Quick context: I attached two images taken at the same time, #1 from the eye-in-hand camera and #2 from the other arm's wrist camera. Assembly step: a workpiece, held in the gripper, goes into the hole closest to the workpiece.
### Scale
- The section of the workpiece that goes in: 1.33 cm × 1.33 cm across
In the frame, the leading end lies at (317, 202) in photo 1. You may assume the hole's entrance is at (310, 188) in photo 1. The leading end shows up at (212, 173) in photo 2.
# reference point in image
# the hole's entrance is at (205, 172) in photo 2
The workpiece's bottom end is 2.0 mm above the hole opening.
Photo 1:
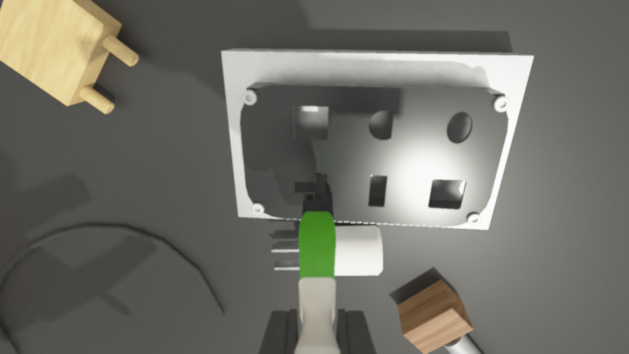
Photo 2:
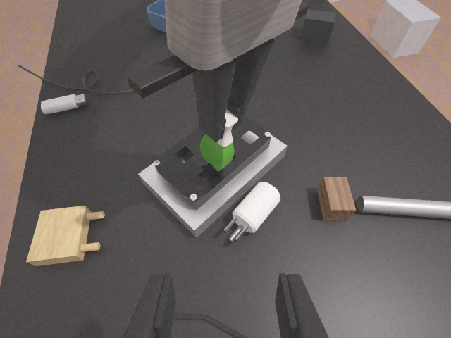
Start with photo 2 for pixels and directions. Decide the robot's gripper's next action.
Swing the workpiece's tail end 8 degrees left and 3 degrees away from the camera, pivoting on its leading end. Move the workpiece 6.5 mm left and 3.0 mm away from the camera. Then slide it straight in.
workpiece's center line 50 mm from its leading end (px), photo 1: (317, 288)
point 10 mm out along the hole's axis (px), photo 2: (204, 166)
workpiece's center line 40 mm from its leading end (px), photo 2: (217, 147)
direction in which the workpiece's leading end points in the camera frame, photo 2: [-0.13, 0.54, 0.83]
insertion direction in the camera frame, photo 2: [0.02, 0.56, 0.83]
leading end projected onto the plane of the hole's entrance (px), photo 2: (213, 174)
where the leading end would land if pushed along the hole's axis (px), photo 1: (317, 200)
